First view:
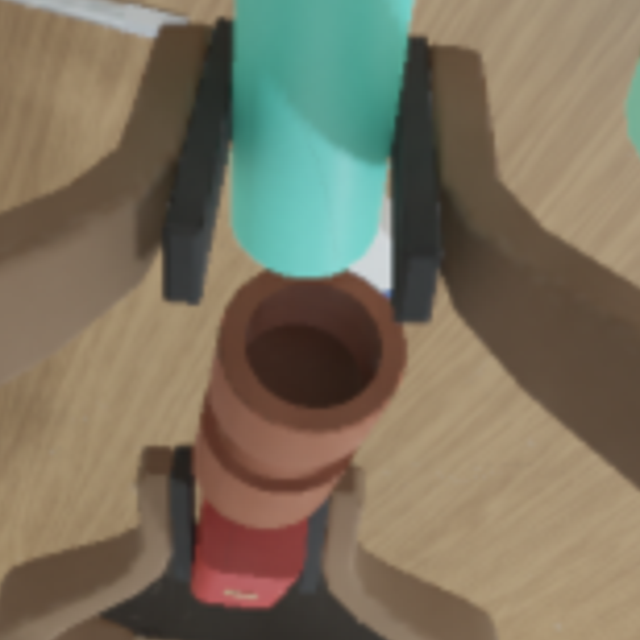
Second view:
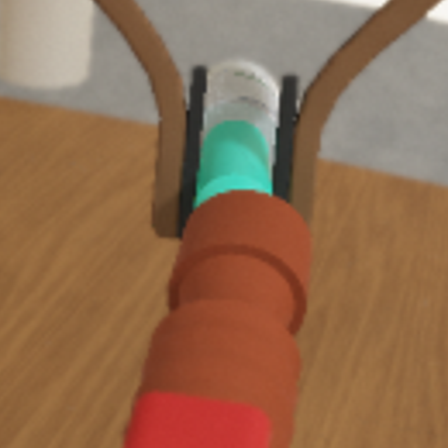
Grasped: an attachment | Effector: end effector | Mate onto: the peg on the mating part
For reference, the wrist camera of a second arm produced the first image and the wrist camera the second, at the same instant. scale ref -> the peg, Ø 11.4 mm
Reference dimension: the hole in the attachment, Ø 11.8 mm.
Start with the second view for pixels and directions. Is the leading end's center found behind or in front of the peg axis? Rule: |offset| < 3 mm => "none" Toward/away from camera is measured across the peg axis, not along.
none
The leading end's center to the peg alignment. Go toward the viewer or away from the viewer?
Away
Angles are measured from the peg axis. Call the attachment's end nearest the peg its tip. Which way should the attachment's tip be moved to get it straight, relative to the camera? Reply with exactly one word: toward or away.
away
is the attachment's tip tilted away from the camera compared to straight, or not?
no
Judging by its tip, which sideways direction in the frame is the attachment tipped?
Right
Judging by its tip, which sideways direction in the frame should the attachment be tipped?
Left
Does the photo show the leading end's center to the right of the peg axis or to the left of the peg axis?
Right
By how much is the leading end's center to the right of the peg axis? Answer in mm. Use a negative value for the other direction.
+2
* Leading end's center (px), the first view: x=313, y=344
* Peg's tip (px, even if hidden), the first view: x=303, y=233
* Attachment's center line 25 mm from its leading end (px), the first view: x=281, y=422
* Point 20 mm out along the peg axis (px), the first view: x=291, y=366
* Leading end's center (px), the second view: x=247, y=244
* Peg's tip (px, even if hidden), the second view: x=233, y=217
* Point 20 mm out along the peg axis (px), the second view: x=232, y=273
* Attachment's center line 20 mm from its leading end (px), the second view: x=228, y=342
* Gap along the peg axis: 14 mm
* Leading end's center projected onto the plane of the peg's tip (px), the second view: x=247, y=208
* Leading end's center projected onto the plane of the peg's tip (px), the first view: x=324, y=250
